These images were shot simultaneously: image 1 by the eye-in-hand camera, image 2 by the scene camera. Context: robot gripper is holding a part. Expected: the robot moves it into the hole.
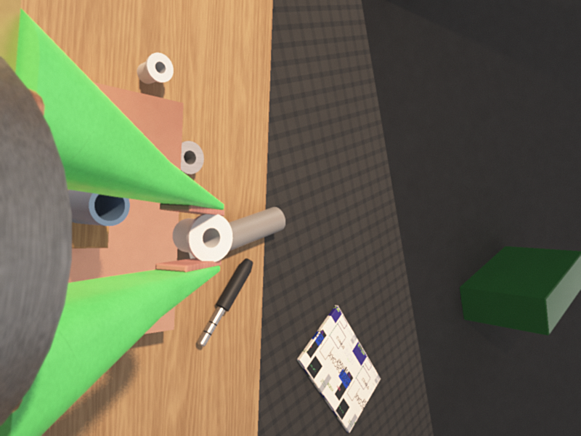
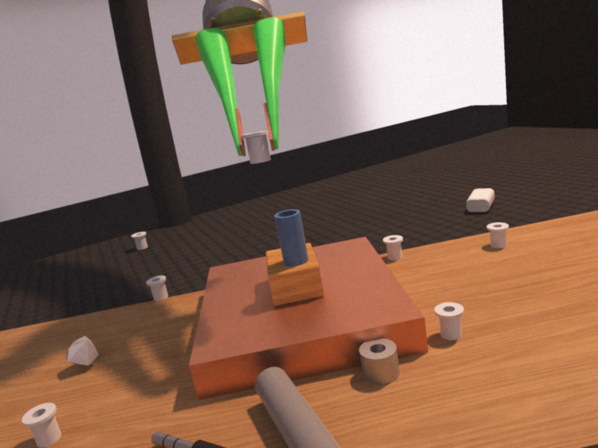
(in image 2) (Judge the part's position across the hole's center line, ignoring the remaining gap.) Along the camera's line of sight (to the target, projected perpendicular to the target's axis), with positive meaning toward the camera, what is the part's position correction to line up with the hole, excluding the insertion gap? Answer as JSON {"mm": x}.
{"mm": -14.2}
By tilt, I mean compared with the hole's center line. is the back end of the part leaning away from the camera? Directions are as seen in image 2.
yes
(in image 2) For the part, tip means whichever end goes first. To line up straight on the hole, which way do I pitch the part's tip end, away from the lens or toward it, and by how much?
Away from the lens, 5°
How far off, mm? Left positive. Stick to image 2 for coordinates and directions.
10.6 mm
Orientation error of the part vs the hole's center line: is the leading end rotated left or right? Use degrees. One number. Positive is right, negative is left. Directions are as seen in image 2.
0
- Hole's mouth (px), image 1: [110, 205]
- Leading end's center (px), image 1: [188, 235]
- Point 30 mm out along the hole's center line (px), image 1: [141, 205]
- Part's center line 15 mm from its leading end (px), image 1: [206, 237]
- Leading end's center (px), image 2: [260, 161]
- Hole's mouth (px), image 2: [287, 213]
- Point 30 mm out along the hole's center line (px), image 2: [279, 171]
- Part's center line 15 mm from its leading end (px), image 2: [255, 138]
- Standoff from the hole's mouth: 40.9 mm
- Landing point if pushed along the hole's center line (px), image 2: [272, 222]
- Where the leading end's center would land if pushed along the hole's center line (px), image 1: [140, 230]
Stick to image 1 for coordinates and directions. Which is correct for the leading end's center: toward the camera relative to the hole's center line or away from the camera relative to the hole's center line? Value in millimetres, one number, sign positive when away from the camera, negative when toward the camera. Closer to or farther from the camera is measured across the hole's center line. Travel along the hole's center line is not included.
14.4
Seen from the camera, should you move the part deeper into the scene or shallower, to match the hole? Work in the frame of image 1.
Shallower
